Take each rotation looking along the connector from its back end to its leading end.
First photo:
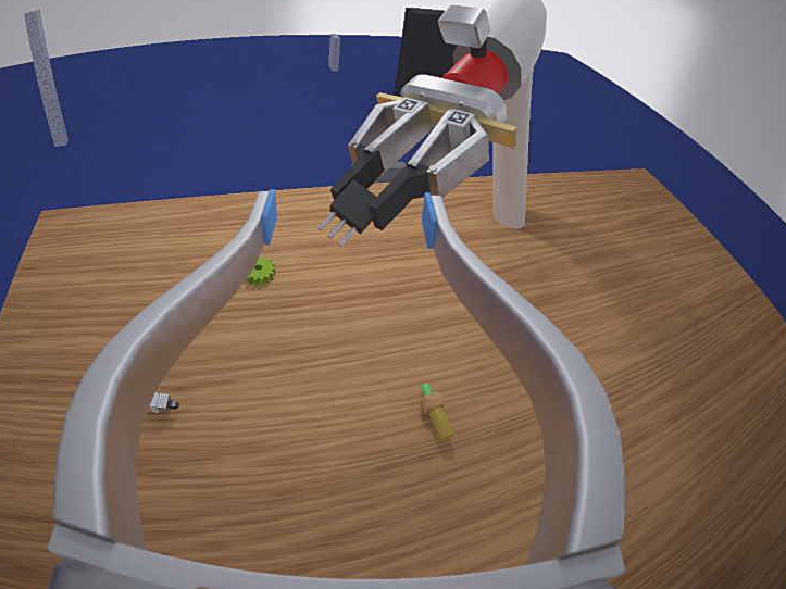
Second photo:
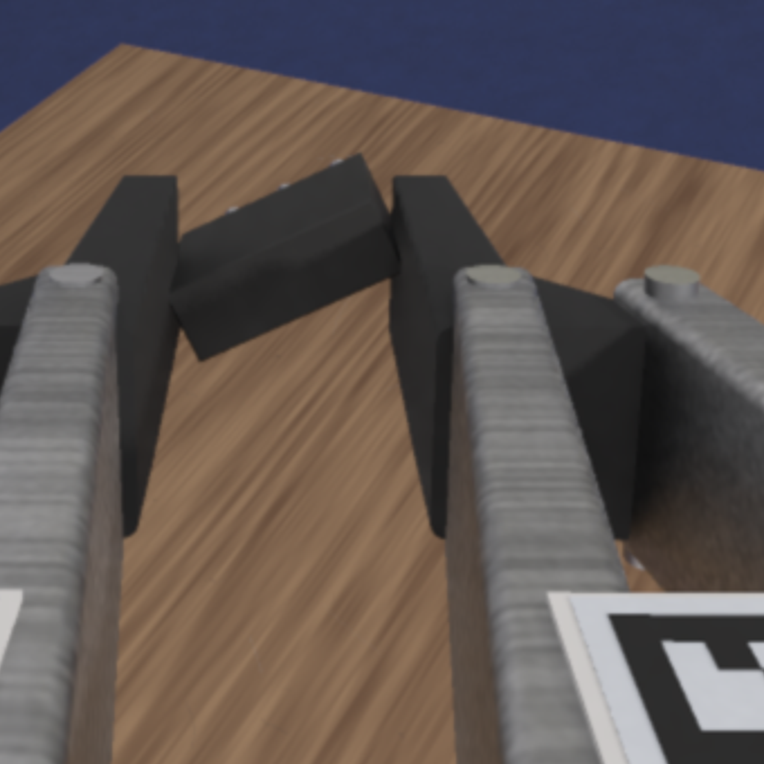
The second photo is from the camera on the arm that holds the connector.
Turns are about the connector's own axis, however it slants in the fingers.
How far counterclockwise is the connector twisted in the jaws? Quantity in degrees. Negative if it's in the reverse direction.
+26
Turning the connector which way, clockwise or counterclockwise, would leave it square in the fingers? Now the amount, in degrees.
26° clockwise
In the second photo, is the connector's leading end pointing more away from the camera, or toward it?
away
